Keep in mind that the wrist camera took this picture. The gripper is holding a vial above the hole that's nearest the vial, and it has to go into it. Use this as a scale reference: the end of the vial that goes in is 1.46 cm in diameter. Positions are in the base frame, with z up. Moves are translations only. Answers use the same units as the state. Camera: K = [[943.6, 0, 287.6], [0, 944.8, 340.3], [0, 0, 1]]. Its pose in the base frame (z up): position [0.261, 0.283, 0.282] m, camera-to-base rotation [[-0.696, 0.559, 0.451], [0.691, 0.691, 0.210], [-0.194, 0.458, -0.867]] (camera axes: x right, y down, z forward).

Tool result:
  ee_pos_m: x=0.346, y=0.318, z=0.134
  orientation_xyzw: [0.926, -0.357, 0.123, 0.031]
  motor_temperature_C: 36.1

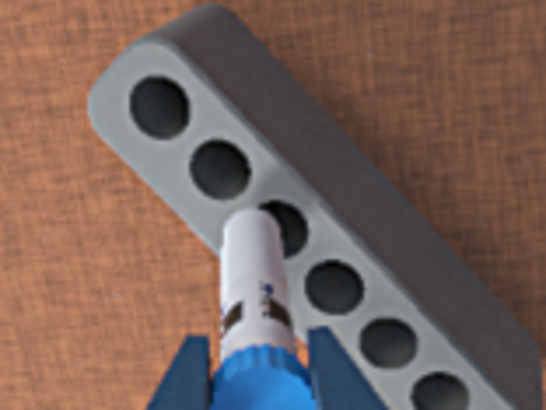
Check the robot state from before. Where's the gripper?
x=0.346, y=0.318, z=0.134
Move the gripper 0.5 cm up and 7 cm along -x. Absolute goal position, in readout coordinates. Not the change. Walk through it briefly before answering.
Now at x=0.346, y=0.318, z=0.134
Move by x=-0.070, y=0.000, z=0.005
x: 0.346 - 0.070 = 0.276
y: 0.318 + 0.000 = 0.318
z: 0.134 + 0.005 = 0.139
So: x=0.276, y=0.318, z=0.139
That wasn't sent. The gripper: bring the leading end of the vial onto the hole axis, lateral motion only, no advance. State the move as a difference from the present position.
x=-0.005, y=0.004, z=0.000
